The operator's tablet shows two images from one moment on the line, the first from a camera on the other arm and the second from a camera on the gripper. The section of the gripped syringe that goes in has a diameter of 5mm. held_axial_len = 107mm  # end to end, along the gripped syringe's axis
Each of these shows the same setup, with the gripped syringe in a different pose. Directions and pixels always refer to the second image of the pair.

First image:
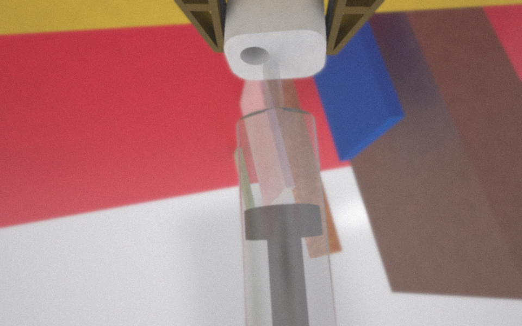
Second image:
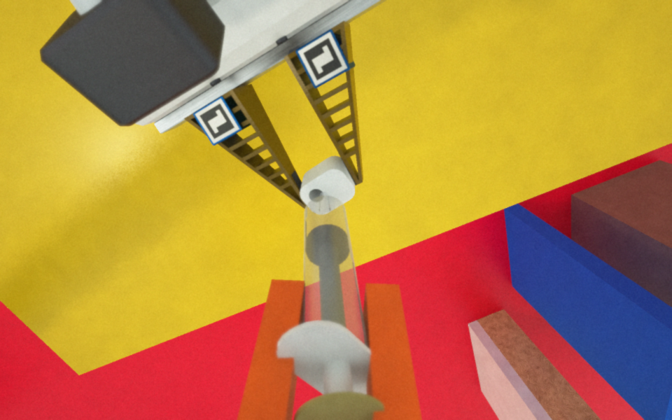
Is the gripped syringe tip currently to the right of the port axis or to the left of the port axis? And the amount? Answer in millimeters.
Right, 3.6 mm
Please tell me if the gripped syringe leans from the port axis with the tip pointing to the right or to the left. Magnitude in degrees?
Left, 5°
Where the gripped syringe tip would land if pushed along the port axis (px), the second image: (324, 193)

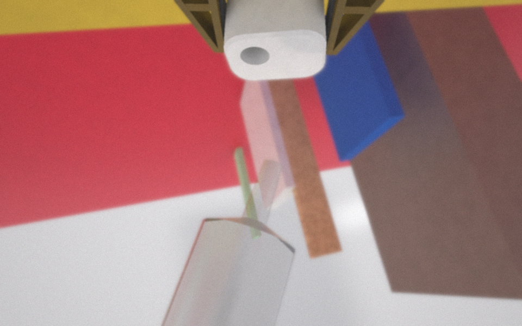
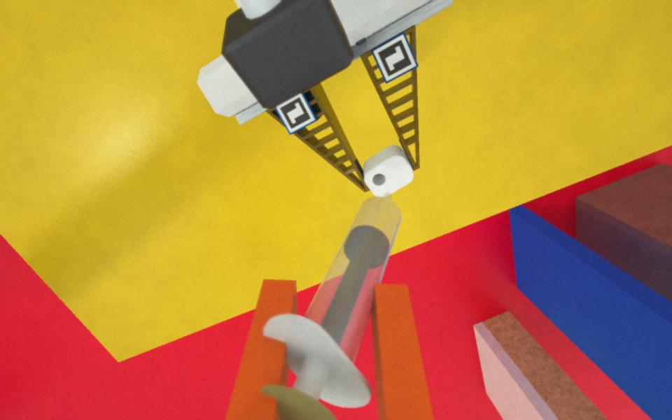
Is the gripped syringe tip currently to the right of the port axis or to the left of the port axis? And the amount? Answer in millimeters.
Right, 3.0 mm
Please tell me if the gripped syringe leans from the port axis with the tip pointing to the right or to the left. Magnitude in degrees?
Right, 18°
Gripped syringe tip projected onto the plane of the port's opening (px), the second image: (382, 168)

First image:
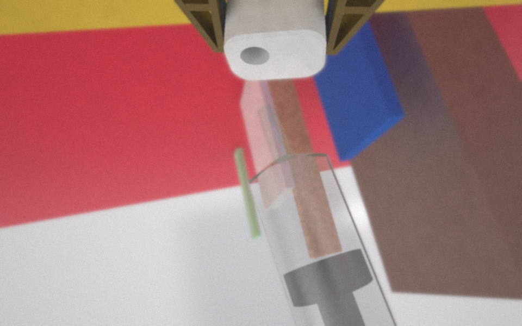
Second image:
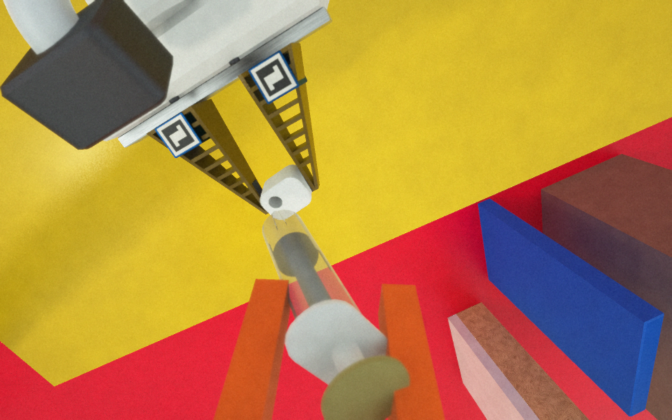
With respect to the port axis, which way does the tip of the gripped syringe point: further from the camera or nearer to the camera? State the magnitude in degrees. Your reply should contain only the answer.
Further, 12°
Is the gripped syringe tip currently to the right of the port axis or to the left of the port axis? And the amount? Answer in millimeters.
Right, 1.3 mm
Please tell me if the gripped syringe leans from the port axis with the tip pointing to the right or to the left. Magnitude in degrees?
Left, 16°
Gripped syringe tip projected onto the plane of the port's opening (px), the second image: (278, 198)

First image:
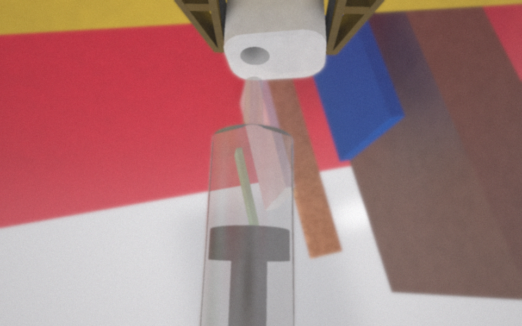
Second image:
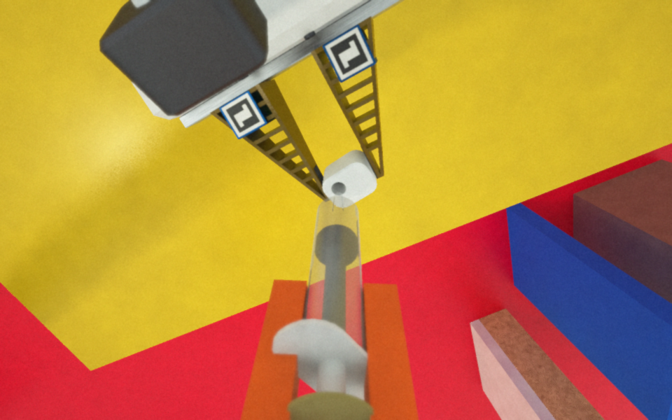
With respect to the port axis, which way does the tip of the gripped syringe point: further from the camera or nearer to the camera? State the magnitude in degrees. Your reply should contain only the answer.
0°
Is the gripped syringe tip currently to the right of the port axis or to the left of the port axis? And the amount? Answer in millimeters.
0.0 mm
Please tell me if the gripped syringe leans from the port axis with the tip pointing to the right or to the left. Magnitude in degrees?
0°
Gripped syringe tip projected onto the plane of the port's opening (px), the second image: (338, 188)
